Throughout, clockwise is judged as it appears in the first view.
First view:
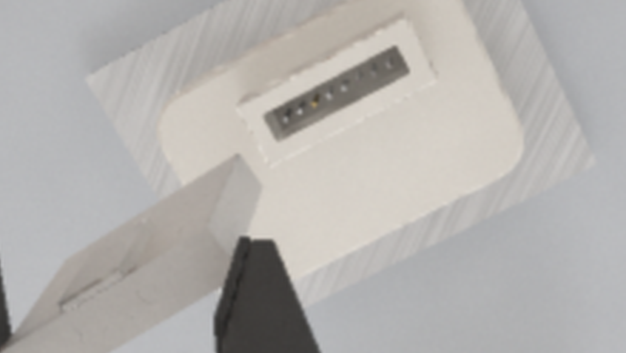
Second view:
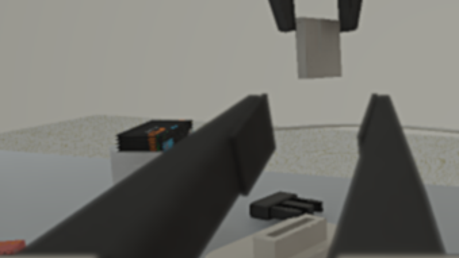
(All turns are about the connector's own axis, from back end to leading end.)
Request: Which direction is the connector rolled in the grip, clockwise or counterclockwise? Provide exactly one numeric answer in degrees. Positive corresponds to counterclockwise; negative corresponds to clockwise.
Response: 32
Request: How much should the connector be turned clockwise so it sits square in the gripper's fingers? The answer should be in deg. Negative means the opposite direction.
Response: 32
